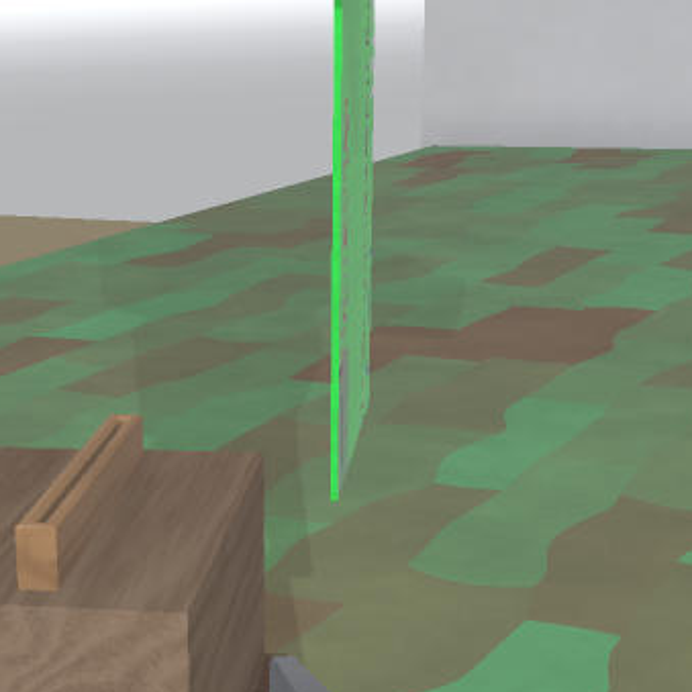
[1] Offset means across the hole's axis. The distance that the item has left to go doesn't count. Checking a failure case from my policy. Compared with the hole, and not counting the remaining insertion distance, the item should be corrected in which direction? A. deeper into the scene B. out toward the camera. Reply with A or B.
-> A
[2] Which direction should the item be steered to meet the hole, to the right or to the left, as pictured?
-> It should be steered to the left.
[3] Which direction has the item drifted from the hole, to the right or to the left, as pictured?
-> It has drifted to the right.
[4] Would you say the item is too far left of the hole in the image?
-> No
